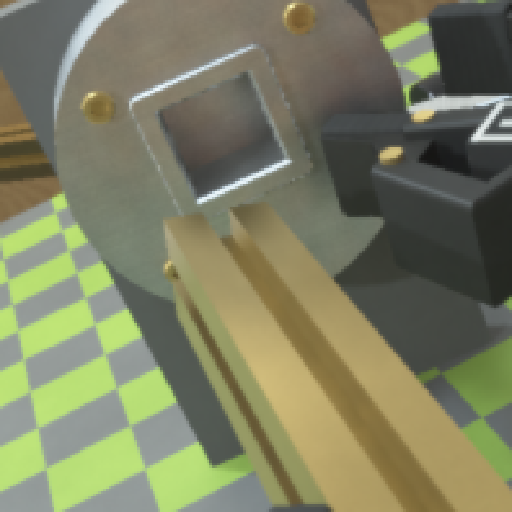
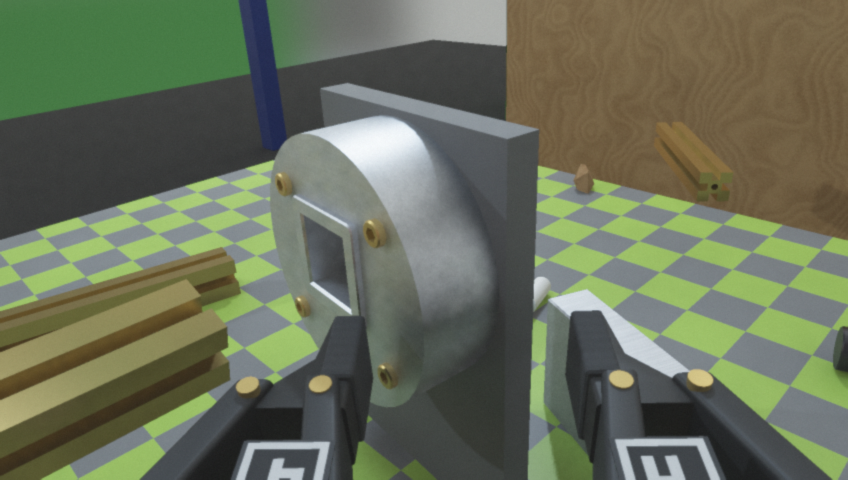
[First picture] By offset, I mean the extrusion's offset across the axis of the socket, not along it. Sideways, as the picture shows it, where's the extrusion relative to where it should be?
Too far left
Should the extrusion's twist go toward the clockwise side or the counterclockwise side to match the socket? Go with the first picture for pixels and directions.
counterclockwise
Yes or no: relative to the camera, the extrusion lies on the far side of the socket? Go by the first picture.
Yes
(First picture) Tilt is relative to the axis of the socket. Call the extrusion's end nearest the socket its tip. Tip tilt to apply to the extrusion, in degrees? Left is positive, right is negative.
-6°
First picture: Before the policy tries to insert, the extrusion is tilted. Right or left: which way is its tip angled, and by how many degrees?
Left, 6 degrees
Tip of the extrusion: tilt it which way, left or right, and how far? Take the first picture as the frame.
6° to the right
